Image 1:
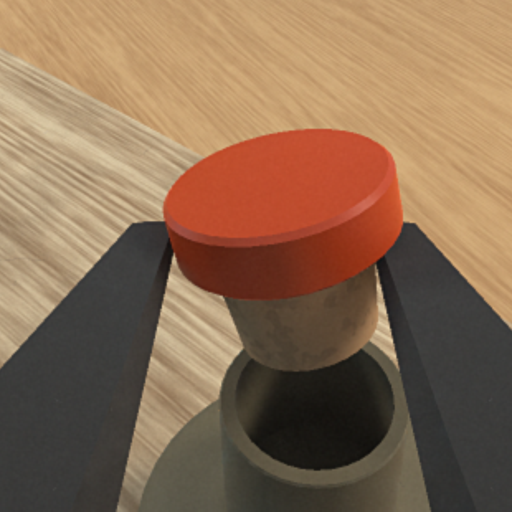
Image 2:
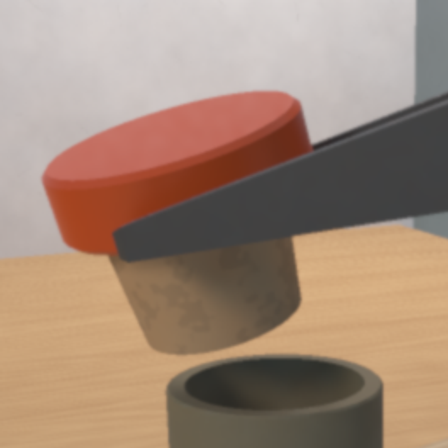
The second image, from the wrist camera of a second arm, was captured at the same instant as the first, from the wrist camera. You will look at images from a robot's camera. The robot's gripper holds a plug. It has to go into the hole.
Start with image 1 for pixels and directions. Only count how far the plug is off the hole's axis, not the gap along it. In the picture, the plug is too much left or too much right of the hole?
Too much left

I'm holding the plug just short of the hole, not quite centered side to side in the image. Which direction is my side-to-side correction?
Rightward.

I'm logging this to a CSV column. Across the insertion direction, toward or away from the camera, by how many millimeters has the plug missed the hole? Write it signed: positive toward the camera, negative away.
-7.9

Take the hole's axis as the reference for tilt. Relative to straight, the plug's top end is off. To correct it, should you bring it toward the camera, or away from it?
toward

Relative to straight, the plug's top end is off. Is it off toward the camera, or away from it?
away

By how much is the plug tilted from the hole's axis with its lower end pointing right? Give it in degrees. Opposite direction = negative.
12

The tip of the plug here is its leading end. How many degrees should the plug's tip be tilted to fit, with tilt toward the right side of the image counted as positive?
-12°
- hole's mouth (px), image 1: [314, 396]
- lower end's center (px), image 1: [309, 322]
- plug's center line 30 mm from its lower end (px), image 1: [277, 182]
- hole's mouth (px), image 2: [274, 382]
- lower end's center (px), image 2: [223, 317]
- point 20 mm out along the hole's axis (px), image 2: [271, 262]
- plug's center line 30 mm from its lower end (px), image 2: [170, 140]
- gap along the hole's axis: 11.1 mm
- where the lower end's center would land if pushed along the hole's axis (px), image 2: [226, 381]
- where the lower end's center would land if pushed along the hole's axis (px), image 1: [307, 361]
